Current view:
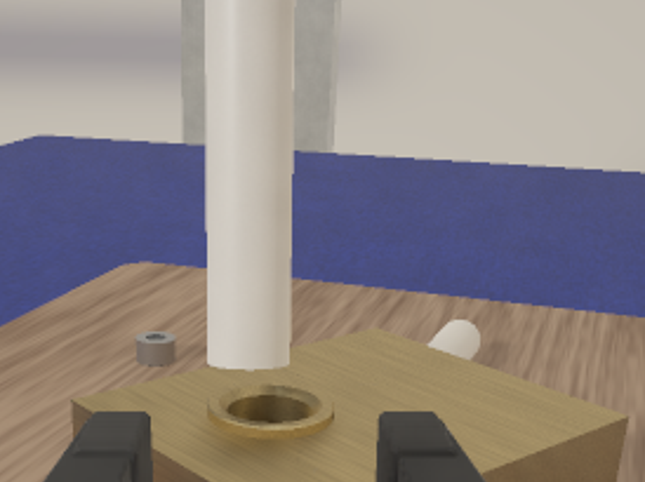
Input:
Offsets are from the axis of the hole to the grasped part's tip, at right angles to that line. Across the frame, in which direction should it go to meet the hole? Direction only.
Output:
right

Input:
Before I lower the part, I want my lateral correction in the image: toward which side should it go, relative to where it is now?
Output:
The right.

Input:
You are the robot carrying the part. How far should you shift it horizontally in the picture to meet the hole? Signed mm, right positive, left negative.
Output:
+5.1 mm

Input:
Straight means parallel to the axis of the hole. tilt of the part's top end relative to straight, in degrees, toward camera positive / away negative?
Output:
-10°
